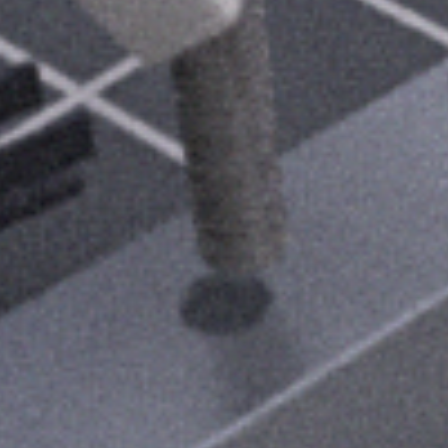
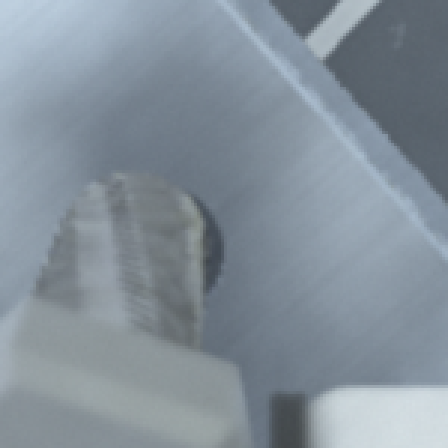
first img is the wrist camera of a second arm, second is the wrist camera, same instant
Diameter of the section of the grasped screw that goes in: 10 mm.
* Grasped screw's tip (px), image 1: (242, 245)
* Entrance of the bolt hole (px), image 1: (224, 302)
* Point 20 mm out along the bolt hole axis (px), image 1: (205, 158)
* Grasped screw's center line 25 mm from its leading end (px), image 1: (218, 56)
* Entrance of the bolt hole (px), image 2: (150, 254)
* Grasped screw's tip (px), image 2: (134, 243)
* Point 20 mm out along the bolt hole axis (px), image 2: (134, 339)
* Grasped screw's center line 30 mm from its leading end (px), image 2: (99, 391)
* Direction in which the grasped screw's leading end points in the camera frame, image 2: [0.03, -0.13, 0.99]
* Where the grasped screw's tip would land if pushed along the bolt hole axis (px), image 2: (140, 217)
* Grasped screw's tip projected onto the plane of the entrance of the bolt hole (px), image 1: (249, 297)
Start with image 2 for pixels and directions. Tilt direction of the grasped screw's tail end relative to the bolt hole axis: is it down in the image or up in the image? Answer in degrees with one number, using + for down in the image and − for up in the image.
0.0
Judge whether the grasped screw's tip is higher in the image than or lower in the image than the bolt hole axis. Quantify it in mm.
Higher, 2.6 mm
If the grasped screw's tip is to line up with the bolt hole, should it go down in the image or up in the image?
Down
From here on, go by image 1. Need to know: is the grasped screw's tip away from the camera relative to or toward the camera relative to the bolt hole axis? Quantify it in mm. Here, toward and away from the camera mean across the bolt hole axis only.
Away, 0.4 mm
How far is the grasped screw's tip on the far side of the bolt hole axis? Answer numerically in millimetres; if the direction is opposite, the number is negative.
0.4
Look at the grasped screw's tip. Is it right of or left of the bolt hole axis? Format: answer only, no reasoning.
Right
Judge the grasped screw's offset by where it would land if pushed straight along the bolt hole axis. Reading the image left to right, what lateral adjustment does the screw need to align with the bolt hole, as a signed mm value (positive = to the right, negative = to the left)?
-2.7 mm
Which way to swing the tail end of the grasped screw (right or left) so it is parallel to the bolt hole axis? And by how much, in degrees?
0.0°
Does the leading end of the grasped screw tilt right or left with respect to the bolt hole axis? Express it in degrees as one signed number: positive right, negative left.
0.0
